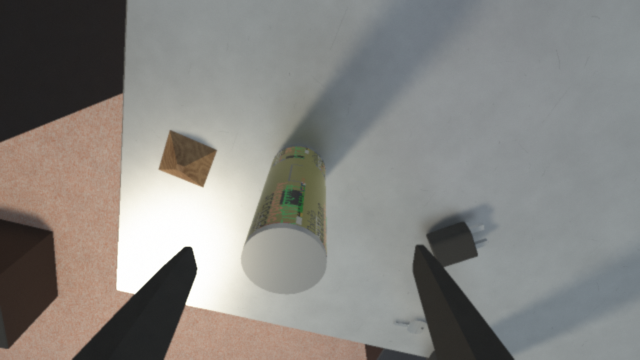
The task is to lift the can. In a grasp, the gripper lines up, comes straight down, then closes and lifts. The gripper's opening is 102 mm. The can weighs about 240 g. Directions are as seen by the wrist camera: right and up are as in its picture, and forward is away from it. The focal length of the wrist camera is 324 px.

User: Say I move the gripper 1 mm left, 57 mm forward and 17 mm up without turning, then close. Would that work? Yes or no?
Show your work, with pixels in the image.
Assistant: Open fingertips: (227, 210) and (386, 208)
Their height above the table: 112 mm
Way in: clear.
The fingers overlap it by 22 mm from their tips.
They only catch its edge, so the first finger pushes it aside.
Answer: No

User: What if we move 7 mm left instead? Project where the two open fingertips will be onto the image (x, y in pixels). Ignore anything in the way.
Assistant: (180, 257) and (398, 256)

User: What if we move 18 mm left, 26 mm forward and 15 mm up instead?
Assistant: (180, 218) and (366, 217)

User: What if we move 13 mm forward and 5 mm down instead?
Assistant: (205, 260) and (406, 259)

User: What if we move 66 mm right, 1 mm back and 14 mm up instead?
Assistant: (336, 227) and (557, 225)

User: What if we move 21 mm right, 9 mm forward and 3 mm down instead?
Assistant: (245, 258) and (452, 257)

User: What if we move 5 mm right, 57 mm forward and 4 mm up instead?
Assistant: (237, 230) and (395, 229)
